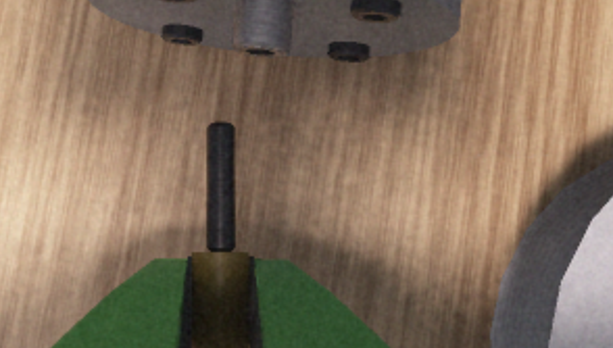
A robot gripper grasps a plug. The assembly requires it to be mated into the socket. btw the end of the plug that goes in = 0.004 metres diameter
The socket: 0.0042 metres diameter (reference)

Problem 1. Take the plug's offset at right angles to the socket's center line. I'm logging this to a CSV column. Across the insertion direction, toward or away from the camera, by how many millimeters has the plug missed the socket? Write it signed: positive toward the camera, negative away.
-3.8
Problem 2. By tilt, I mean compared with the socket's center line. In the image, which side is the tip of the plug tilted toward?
Left
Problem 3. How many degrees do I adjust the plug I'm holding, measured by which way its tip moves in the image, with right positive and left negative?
6°
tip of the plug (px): (220, 123)
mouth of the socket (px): (260, 52)
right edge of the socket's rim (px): (275, 53)
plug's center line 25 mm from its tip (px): (220, 303)
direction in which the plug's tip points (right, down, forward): [0.00, -0.99, 0.11]
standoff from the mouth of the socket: 9.9 mm
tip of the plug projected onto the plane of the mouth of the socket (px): (228, 54)
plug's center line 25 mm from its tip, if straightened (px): (202, 302)
